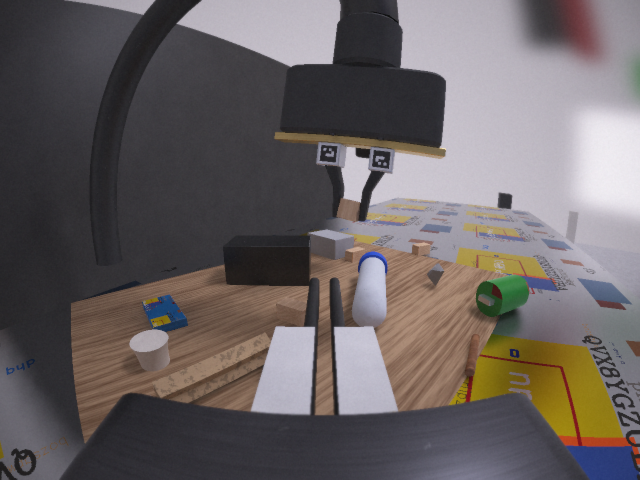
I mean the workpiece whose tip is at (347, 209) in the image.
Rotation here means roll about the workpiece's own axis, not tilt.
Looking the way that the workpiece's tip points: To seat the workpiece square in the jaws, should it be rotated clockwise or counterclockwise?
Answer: clockwise
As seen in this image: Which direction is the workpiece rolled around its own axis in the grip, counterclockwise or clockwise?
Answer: clockwise
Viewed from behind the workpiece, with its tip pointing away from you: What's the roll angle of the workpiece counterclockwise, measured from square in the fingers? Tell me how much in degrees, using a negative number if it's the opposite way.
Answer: 6
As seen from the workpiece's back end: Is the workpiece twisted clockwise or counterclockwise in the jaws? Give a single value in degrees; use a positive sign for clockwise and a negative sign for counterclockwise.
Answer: -6
